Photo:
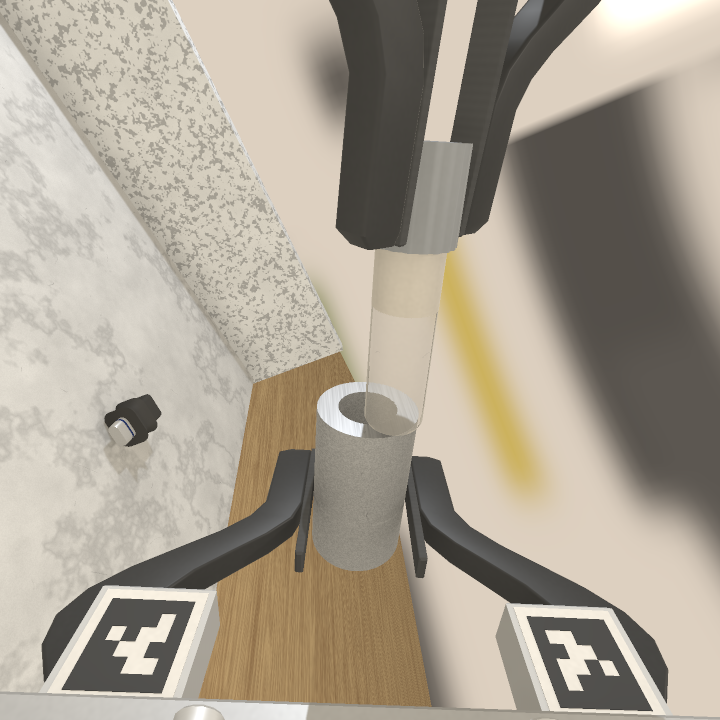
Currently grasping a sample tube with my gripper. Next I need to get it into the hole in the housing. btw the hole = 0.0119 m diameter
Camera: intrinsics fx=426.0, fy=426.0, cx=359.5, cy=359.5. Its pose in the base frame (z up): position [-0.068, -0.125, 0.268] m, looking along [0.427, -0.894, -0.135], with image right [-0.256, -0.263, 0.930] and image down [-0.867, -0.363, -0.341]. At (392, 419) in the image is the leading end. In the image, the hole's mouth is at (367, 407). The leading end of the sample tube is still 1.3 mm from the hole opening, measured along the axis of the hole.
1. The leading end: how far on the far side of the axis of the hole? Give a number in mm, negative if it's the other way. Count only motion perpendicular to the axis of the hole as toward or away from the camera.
-5.2
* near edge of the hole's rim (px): (365, 424)
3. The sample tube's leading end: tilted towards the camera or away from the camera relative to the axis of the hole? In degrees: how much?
away, 2°
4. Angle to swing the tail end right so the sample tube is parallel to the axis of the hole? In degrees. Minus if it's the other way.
1
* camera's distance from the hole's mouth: 8.6 cm
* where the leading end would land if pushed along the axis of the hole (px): (392, 425)
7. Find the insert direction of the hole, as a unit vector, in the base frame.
[-0.56, -0.70, -0.44]
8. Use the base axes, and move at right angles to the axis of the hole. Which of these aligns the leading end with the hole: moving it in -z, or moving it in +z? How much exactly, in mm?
-z, 3.8 mm
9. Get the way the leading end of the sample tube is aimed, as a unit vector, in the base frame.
[-0.55, -0.73, -0.41]
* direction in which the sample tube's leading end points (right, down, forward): [-0.05, 0.88, 0.47]
